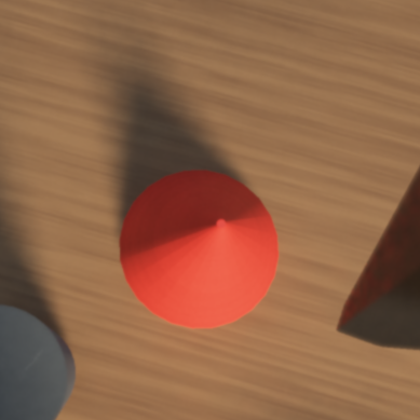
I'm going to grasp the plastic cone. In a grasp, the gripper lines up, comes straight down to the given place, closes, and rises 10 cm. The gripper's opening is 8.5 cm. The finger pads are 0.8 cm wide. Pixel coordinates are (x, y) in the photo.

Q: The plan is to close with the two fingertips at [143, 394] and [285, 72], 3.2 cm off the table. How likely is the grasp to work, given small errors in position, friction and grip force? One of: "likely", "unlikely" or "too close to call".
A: likely
